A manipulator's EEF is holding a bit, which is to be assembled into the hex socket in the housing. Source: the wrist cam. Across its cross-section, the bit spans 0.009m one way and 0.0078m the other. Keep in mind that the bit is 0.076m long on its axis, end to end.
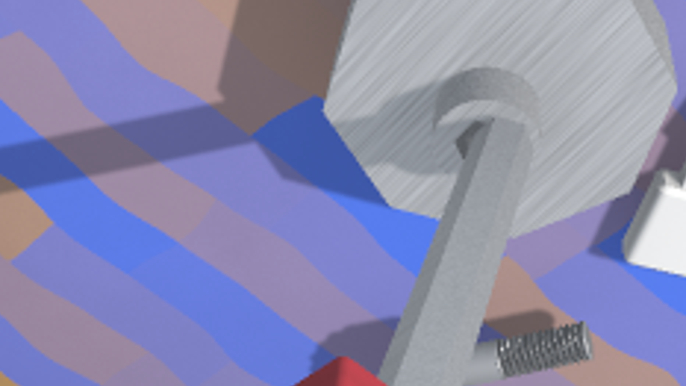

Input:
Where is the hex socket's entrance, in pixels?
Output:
(486, 145)

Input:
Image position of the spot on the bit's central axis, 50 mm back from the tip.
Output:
(432, 347)

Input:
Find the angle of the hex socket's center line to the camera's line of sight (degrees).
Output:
36°

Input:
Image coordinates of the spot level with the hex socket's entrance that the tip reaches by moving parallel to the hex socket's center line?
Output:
(504, 135)

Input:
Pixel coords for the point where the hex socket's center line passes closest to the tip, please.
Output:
(486, 150)

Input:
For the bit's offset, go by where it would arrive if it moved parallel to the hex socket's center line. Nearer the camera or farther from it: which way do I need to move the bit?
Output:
Farther from it.

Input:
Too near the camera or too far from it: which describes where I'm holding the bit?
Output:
Too near the camera.

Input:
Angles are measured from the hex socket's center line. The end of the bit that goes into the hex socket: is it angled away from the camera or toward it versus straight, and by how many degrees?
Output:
Away from the camera, 7°

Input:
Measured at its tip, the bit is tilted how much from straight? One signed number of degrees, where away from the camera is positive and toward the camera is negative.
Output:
+7°

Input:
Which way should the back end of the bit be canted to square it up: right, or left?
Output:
It should be canted right.

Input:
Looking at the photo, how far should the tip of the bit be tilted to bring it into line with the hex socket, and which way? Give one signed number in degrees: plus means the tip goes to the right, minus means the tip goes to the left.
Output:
-9°

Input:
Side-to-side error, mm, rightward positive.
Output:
3 mm

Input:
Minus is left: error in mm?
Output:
3 mm

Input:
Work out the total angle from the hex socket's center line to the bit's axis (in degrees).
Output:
12°
